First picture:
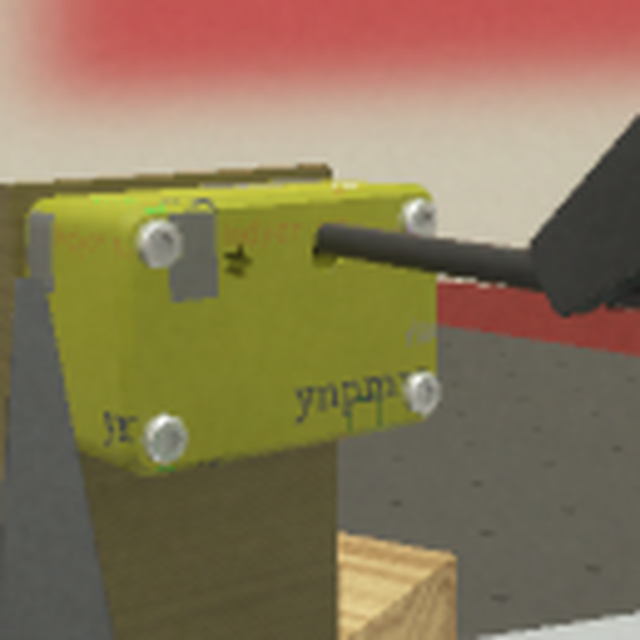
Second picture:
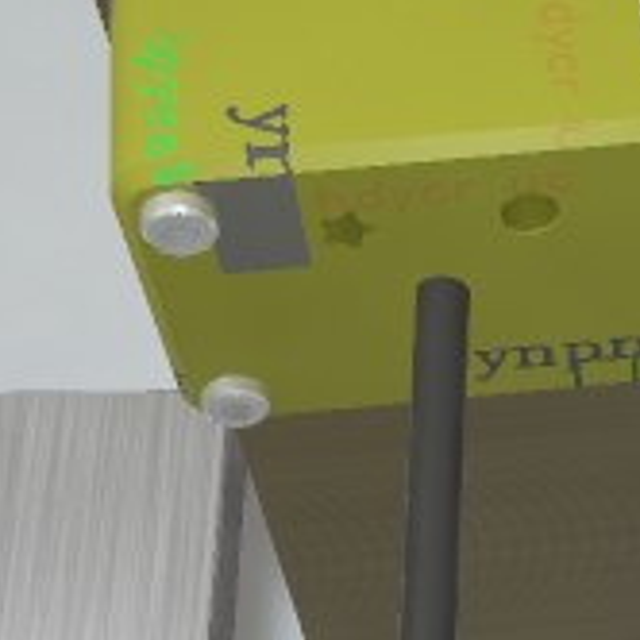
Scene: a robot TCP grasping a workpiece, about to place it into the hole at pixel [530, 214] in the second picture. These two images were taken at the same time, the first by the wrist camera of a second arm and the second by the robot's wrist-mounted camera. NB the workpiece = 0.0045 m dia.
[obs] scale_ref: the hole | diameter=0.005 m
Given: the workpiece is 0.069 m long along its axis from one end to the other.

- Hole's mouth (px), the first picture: (326, 254)
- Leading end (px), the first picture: (329, 238)
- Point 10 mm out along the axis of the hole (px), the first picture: (374, 259)
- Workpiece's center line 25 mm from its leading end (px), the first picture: (452, 258)
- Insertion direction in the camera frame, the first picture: [-0.47, -0.06, 0.88]
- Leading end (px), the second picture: (443, 292)
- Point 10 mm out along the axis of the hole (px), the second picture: (541, 308)
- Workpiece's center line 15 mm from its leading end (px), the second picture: (436, 449)
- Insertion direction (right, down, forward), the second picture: [-0.11, -0.90, 0.42]
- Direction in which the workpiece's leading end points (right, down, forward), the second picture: [0.00, -0.91, 0.40]
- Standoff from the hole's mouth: 10.1 mm
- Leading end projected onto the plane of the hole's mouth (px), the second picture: (434, 195)
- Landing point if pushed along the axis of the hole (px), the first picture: (282, 234)
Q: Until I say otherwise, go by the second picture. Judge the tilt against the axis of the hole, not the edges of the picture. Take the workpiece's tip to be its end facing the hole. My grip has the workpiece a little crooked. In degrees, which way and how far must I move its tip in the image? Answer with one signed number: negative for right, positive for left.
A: 6°
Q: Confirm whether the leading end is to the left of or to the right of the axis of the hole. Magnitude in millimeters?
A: Left, 8.0 mm
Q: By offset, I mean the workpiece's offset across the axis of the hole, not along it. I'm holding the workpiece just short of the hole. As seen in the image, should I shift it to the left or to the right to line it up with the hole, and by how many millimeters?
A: To the right, 8.0 mm
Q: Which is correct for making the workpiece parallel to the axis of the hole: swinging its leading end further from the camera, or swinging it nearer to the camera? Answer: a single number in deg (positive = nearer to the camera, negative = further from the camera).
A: -1
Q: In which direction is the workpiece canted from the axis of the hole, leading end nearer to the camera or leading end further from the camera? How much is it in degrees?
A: Nearer, 1°
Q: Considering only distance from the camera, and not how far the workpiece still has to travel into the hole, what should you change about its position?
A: Move it farther from the camera
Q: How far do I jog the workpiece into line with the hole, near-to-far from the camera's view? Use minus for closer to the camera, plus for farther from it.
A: +3.6 mm
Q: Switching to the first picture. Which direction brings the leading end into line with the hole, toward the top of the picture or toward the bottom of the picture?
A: Down
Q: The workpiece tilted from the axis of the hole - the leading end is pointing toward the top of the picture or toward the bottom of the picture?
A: Up
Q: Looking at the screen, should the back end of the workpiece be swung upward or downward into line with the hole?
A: upward
